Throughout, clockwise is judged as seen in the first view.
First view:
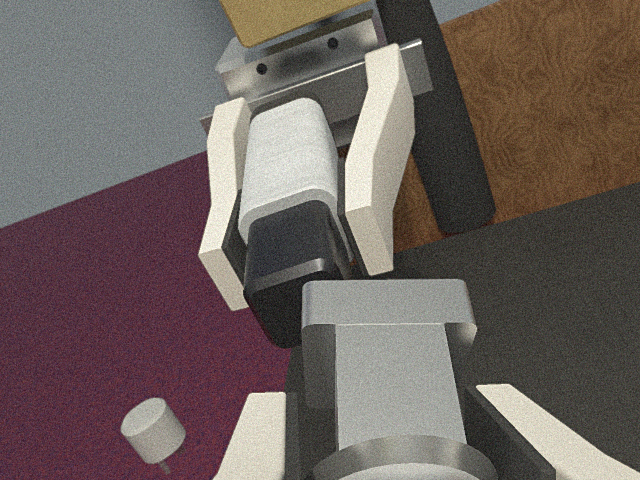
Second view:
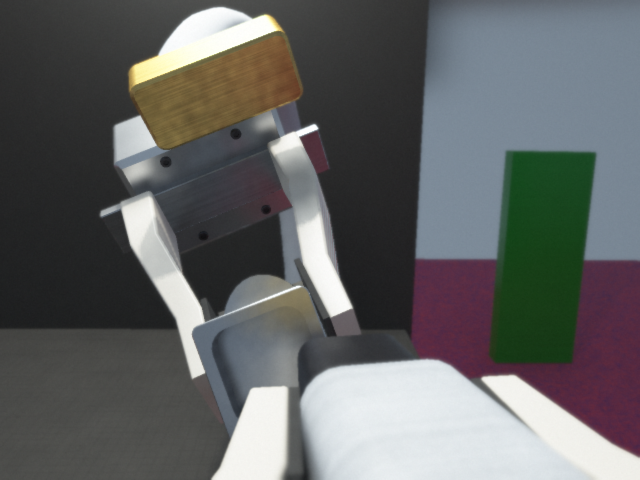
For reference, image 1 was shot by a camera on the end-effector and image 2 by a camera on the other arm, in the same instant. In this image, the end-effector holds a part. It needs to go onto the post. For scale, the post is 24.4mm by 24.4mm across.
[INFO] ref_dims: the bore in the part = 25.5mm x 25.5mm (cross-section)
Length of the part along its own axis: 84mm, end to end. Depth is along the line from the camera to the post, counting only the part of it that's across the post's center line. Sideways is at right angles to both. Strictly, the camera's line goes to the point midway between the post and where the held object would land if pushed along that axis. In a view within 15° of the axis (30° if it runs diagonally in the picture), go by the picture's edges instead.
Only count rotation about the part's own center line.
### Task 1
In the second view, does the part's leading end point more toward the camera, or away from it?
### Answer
Toward
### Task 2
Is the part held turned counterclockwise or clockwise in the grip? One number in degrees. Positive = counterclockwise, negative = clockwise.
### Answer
+2
